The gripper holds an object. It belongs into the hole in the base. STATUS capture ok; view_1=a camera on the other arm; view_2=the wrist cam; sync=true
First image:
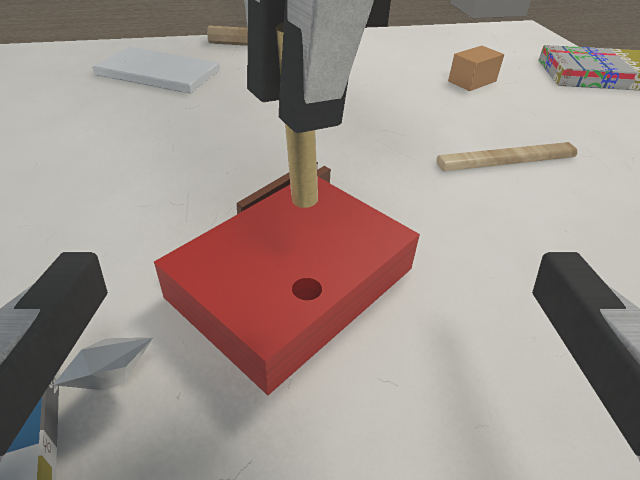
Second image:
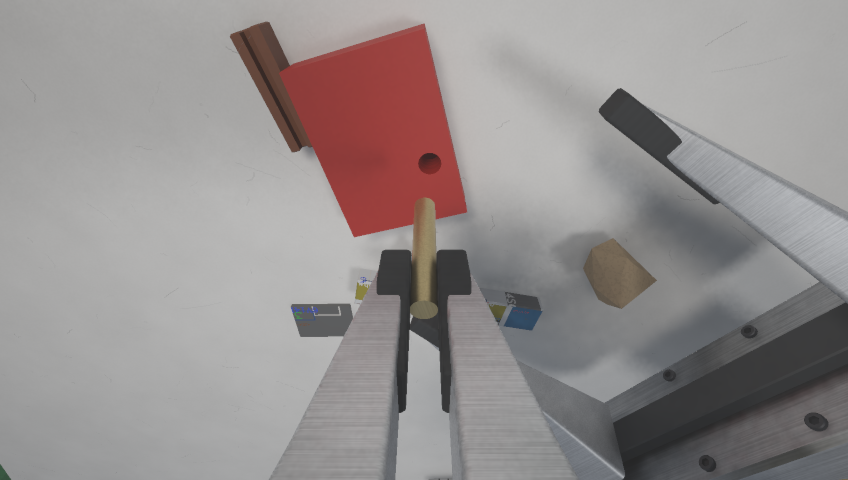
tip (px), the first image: (304, 199)
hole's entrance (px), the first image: (306, 288)
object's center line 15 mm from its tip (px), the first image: (301, 145)
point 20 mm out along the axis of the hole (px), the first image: (308, 235)
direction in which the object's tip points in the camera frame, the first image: [0.03, 0.71, 0.70]
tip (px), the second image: (424, 206)
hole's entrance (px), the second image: (429, 163)
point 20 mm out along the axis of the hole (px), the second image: (429, 189)
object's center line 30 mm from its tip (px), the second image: (424, 277)
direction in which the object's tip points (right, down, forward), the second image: [0.01, -0.64, 0.77]
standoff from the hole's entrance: 30.5 mm
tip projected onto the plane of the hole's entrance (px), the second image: (425, 164)
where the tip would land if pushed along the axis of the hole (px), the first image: (302, 285)
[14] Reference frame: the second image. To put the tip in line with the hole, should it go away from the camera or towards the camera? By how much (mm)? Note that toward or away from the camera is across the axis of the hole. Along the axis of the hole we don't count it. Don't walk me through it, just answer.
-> towards, 0.4 mm
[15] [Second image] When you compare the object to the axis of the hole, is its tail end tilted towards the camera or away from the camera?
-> away
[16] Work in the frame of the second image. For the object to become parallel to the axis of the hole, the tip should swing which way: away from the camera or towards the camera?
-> away
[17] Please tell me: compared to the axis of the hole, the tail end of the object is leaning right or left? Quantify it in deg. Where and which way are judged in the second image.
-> right, 0.3°
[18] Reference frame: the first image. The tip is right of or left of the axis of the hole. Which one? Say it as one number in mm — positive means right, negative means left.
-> -1.1
